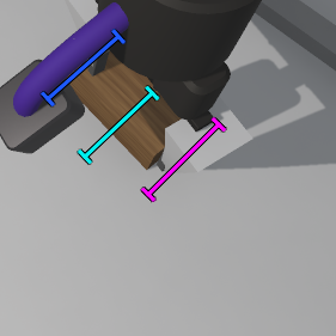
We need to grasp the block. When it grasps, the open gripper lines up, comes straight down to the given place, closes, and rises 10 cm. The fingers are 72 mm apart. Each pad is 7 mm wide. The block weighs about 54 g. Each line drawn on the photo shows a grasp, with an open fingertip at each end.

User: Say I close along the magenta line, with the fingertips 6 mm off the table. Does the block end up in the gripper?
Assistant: No
